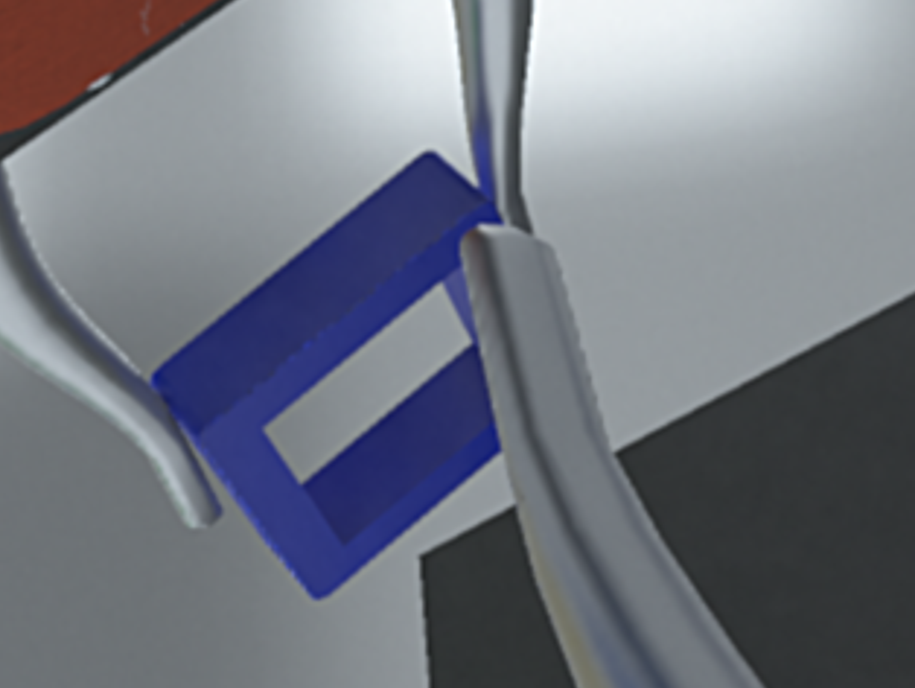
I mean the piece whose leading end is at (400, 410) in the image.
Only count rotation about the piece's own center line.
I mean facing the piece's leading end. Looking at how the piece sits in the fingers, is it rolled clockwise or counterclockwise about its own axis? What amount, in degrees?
counterclockwise, 5 deg
